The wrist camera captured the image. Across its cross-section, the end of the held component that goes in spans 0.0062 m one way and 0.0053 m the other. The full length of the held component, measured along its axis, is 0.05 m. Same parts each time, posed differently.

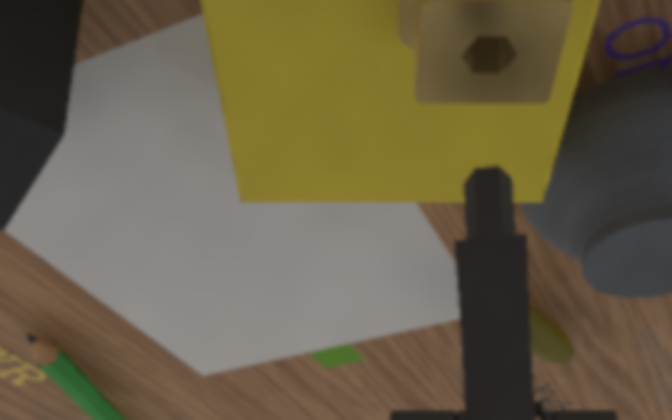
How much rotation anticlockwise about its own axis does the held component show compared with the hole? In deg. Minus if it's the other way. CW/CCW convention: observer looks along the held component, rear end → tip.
+10

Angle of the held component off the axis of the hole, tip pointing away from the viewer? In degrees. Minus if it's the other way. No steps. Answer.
-2

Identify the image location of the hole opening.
(489,55)

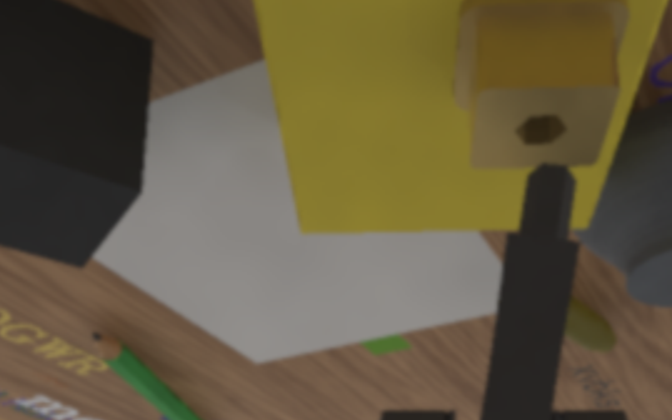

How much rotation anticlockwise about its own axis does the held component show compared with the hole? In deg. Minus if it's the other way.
+1

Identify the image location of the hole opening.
(540,130)

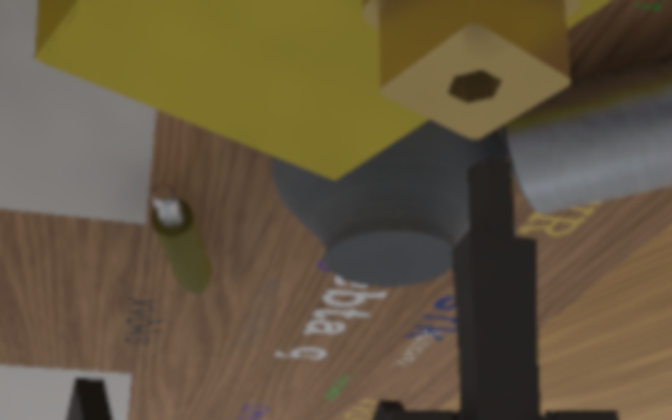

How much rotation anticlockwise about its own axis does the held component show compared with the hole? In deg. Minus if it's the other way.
+24

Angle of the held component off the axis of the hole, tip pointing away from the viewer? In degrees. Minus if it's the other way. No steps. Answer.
+4

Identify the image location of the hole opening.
(474,87)

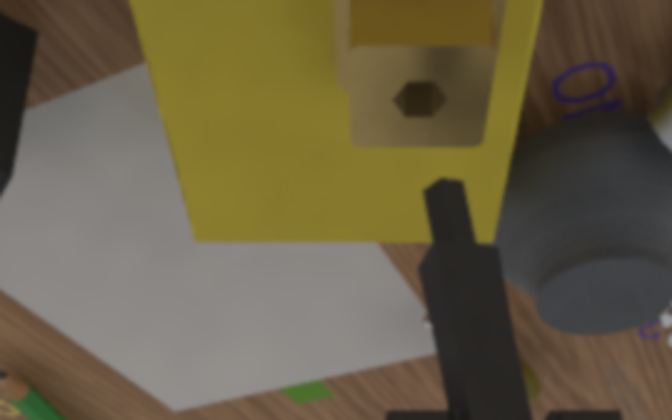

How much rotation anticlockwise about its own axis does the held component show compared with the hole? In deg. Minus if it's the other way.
-18

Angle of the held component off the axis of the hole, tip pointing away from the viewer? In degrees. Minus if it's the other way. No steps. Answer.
0

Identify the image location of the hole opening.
(419,100)

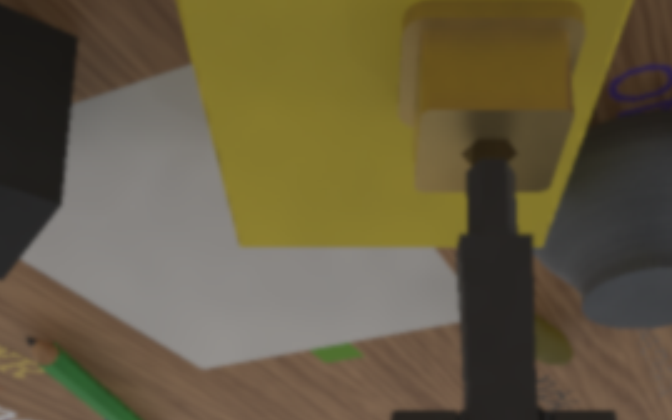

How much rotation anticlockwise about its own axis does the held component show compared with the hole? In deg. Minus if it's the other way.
0

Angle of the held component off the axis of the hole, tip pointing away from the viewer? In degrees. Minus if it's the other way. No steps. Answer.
0

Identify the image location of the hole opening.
(489,153)

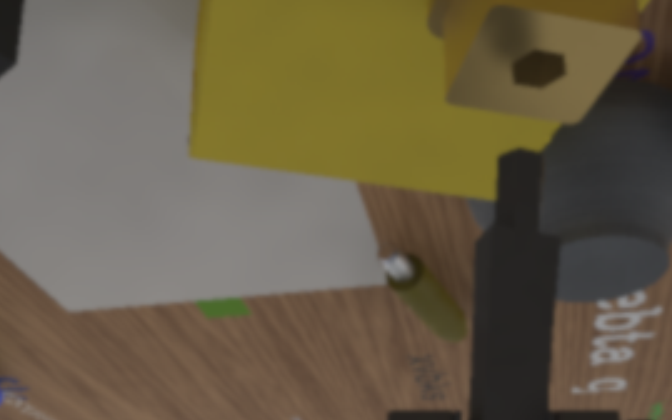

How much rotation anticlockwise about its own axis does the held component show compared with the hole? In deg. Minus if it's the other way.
-1

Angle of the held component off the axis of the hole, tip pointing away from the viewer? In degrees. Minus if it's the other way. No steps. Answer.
-5

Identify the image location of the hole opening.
(538,69)

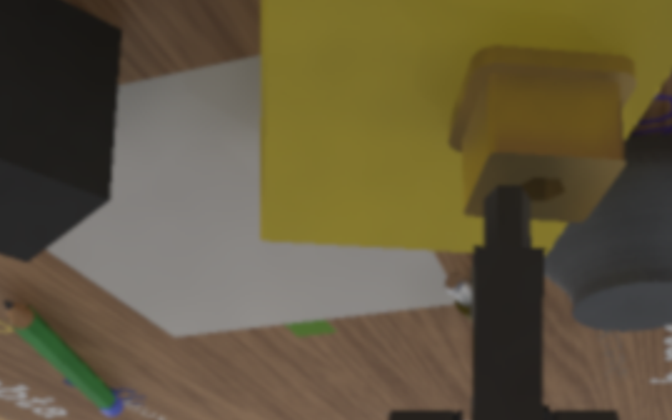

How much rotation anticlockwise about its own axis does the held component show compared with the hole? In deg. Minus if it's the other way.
+9

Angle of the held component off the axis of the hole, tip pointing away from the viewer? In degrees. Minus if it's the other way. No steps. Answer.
+14

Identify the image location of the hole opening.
(540,189)
